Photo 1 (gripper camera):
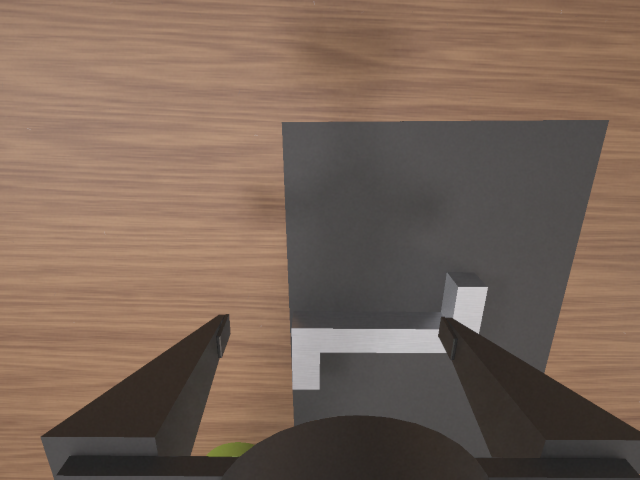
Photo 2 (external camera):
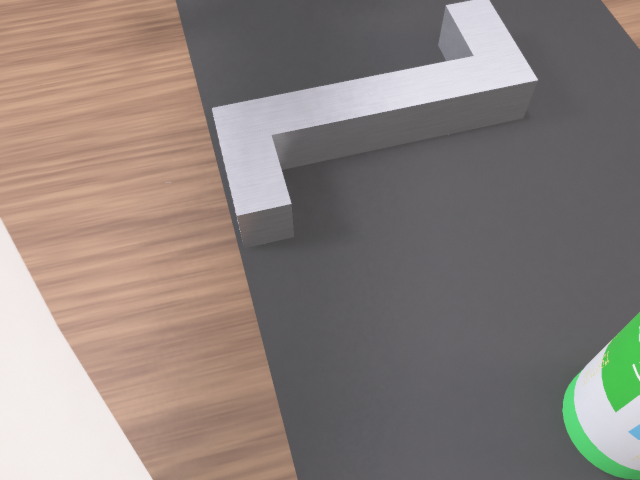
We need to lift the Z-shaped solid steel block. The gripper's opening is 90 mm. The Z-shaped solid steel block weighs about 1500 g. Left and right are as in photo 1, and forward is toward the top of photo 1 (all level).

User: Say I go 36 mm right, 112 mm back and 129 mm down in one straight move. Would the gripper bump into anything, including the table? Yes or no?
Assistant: No
